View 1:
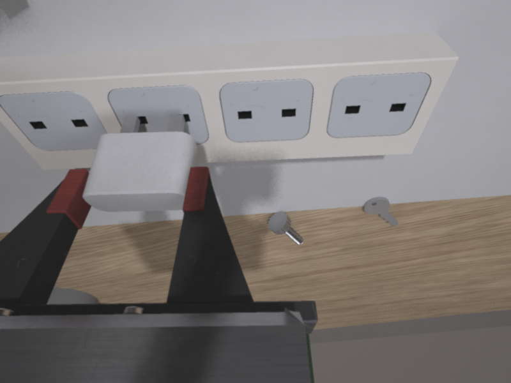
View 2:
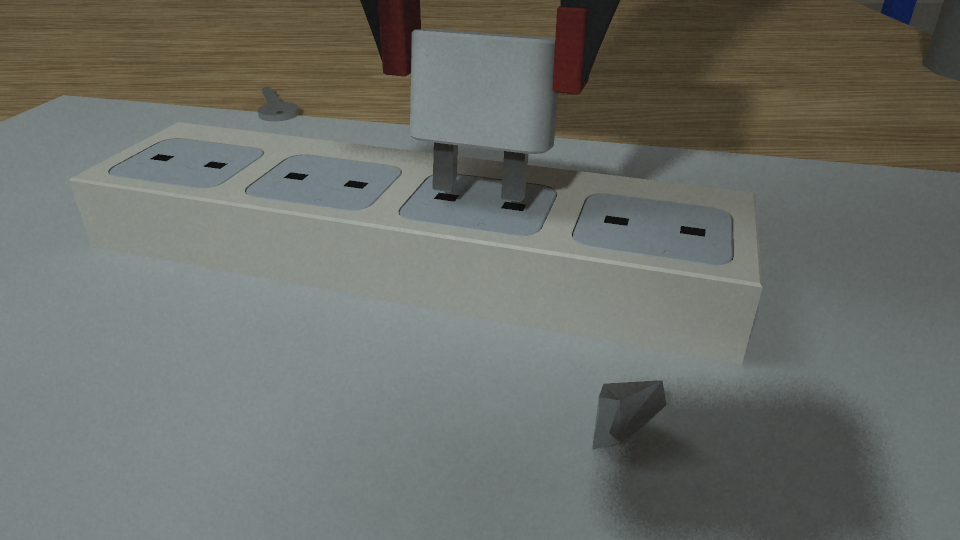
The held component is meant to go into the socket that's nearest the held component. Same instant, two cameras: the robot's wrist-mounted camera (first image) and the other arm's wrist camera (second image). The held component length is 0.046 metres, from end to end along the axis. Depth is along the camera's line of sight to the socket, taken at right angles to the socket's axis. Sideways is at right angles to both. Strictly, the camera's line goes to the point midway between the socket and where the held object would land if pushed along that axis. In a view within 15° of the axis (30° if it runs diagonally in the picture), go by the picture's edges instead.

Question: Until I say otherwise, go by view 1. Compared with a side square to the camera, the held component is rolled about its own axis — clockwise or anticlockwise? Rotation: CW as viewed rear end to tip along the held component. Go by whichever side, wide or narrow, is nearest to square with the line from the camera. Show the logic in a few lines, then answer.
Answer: Across its tip, its midline runs from (126, 118) to (184, 116)
Square to the camera, that would run from (123, 109) to (184, 124)
So it's rolled about 25° anticlockwise
Answer: Anticlockwise

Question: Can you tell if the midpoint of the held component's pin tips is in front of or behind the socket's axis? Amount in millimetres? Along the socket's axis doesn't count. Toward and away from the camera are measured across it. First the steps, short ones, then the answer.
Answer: View 1: tip at (155, 117), socket at (161, 119)
View 2: tip at (478, 194), socket at (479, 201)
Let g be the gap along the axis, d the offset away from view 1's camera, and s the offset to the right in view 1
s ≈ -3.1 mm
In view 1 it looks 0.3 mm out along the axis: 0.64 g + 0.77 d + 0.01 s = 0.3
In view 2 it looks 2.1 mm out along the axis: 0.89 g + 0.3 d + 0.34 s = 2.1
Solving: g = 4.7 mm, d = -3.5 mm
Answer: In front, 3.5 mm

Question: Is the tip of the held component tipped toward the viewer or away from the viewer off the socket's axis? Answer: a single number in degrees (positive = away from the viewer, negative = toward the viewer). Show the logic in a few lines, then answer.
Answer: If it were straight, the held component would be seen about 40° from end-on
It's seen about 50° from end-on
Its rear end leans 50 - 40 = 10° away from the viewer, so its tip points toward the viewer
Answer: -10

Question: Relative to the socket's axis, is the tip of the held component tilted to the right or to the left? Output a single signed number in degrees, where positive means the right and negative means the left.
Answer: -6

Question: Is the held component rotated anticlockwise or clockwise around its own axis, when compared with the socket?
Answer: Clockwise

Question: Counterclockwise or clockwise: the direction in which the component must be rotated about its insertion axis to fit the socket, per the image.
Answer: counterclockwise

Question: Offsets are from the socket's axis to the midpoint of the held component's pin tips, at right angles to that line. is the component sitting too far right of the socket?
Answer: no

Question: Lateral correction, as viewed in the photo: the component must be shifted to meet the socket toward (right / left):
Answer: Right
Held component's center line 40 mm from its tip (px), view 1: (141, 189)
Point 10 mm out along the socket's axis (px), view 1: (157, 131)
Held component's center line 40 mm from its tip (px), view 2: (485, 57)
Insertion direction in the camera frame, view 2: [0.00, 0.84, 0.54]
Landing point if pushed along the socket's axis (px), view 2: (478, 208)
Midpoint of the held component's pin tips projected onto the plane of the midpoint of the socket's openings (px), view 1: (157, 111)
